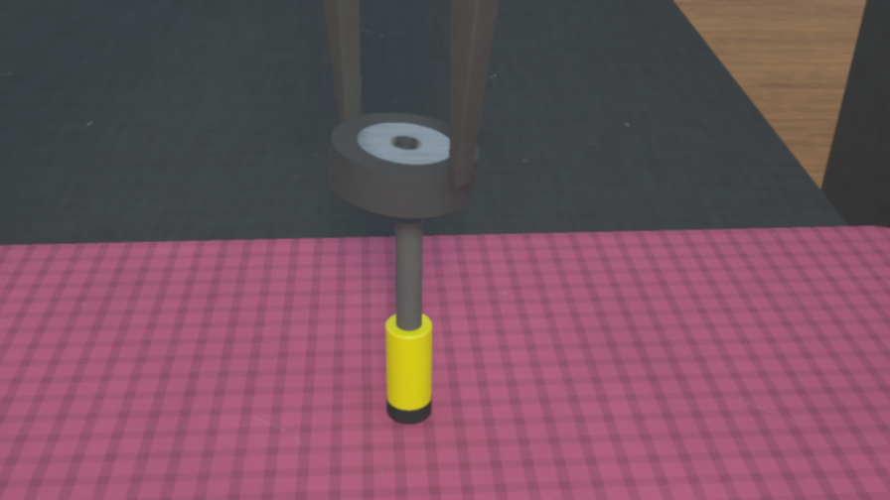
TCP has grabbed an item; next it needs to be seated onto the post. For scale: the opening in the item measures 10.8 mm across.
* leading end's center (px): (401,185)
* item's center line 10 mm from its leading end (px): (404,158)
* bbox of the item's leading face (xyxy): [328, 153, 472, 220]
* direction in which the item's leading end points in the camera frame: [-0.13, 0.86, 0.50]
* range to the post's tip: 34.1 cm
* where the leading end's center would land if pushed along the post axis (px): (401,221)
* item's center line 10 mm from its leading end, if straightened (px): (400,158)
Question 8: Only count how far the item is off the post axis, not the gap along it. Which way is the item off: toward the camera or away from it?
Toward the camera, 2.9 mm.
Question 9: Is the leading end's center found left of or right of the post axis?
left
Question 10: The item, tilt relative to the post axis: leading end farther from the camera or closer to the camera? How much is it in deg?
1° closer
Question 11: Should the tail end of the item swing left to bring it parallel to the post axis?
yes
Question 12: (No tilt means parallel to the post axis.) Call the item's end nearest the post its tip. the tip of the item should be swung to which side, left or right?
right
